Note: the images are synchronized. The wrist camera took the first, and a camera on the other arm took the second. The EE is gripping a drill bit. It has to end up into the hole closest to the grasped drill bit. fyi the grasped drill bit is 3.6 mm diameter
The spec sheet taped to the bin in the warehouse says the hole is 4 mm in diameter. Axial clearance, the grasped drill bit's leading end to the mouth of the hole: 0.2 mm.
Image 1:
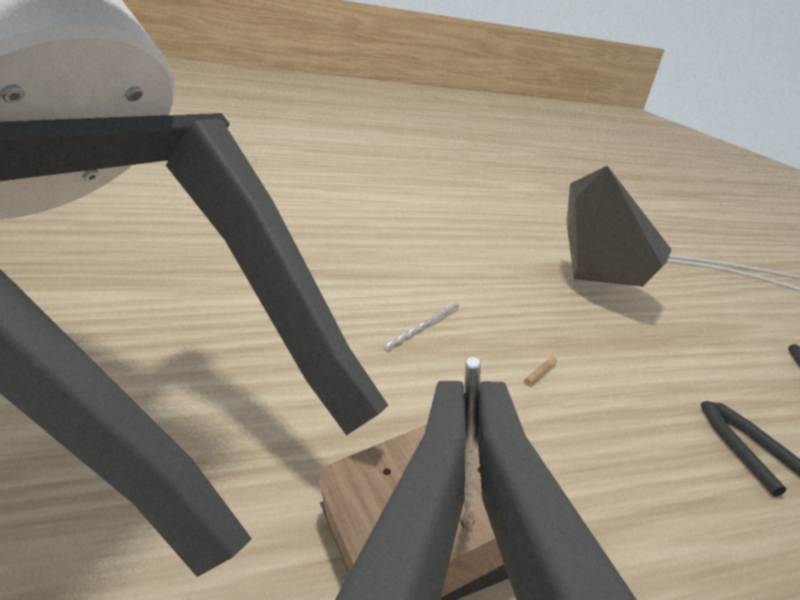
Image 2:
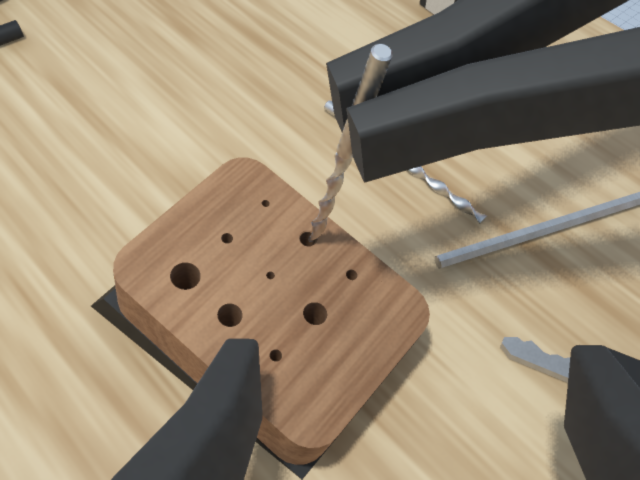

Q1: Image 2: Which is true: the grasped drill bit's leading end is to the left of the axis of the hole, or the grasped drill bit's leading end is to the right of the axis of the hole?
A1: Right
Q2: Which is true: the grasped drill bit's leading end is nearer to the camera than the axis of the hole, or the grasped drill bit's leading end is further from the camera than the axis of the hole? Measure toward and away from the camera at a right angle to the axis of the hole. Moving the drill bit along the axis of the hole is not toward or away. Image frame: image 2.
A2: Further
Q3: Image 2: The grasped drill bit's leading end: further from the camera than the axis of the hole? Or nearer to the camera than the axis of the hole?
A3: Further
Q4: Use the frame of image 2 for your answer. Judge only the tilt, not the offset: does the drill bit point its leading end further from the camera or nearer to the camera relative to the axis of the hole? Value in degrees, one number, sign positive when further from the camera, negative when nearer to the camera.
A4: 0
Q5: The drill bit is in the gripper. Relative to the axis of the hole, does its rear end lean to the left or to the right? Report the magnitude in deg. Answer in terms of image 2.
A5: 0 degrees
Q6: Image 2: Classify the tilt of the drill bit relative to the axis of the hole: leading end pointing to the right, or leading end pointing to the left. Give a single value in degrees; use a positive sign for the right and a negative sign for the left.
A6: 0
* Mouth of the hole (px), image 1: (467, 521)
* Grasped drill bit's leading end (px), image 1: (467, 525)
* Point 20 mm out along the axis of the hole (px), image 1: (468, 478)
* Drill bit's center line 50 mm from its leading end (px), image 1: (471, 404)
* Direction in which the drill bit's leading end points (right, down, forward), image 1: [0.05, 0.81, 0.58]
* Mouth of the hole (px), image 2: (308, 238)
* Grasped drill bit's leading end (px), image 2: (314, 237)
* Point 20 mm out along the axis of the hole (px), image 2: (323, 194)
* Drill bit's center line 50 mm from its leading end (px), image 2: (362, 104)
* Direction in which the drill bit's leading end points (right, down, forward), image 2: [-0.18, 0.47, 0.87]
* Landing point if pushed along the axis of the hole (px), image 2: (313, 237)
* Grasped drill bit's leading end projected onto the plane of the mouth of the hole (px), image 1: (467, 526)
